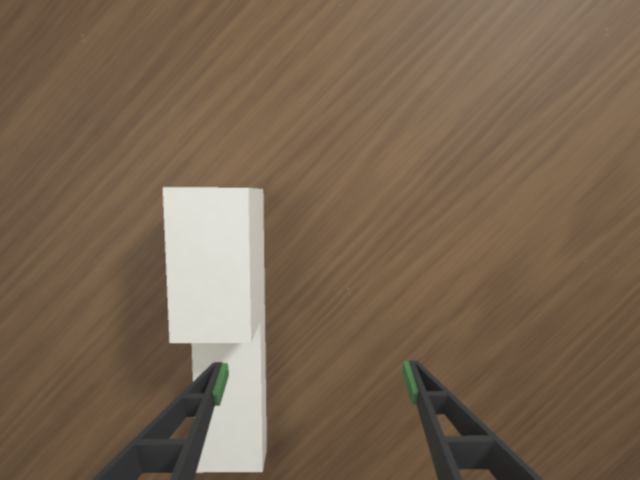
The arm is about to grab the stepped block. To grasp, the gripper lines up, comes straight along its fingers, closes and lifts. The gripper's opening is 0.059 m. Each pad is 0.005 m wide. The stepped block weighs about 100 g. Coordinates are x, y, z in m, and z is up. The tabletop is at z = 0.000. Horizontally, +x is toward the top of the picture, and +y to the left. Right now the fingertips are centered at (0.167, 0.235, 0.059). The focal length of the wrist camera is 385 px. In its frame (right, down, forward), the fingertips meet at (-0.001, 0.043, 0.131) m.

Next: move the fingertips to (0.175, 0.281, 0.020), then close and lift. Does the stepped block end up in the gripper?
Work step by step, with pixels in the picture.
Open fingertips: (143, 310) and (278, 310)
Their height above the table: 0.020 m
Way in: clear.
The fingers overlap it by 0.022 m from their tips.
Width at the pads: 0.031 m
Once gripped, the pads press on it head-on.
Weight: about 100 g
Center of mass: (224, 304)
The pads can hold that.
Answer: Yes

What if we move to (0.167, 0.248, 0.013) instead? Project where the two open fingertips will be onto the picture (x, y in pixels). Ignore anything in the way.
(223, 322) and (351, 322)

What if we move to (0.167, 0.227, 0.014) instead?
(267, 323) and (396, 322)

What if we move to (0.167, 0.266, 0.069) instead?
(122, 382) and (311, 381)

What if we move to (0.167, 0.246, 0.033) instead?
(215, 339) and (359, 338)
